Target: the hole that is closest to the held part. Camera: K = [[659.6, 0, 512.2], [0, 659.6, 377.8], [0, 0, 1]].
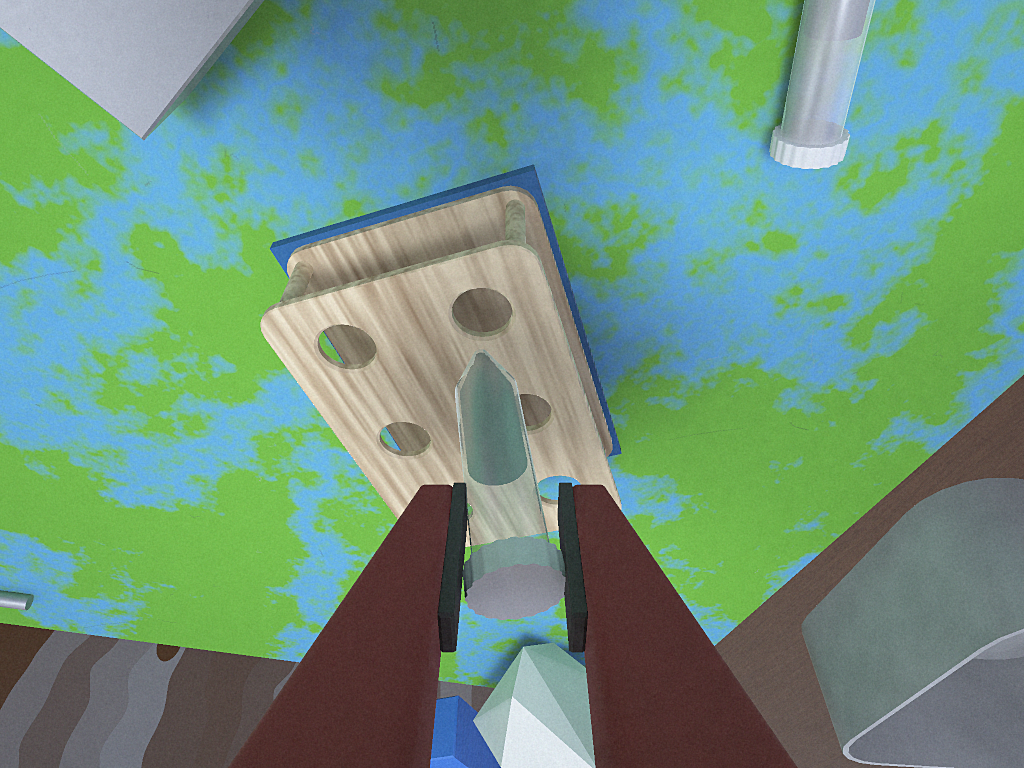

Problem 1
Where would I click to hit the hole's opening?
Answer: (482, 315)
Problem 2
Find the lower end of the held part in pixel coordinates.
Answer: (480, 354)
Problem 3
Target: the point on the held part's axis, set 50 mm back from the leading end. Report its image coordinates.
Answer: (509, 539)
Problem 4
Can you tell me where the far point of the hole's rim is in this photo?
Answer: (480, 338)
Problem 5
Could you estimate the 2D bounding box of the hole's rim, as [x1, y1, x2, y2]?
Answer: [451, 289, 512, 338]
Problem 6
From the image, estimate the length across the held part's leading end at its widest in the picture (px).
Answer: 15 px
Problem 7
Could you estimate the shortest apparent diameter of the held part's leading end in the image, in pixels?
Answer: 11 px
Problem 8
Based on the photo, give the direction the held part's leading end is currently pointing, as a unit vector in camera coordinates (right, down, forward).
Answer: [-0.13, -0.66, 0.73]
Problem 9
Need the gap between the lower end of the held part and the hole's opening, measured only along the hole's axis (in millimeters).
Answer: 15 mm
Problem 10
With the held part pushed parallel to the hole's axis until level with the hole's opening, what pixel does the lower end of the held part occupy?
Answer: (482, 314)
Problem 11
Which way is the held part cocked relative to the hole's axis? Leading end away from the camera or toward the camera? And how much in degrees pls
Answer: away, 1°
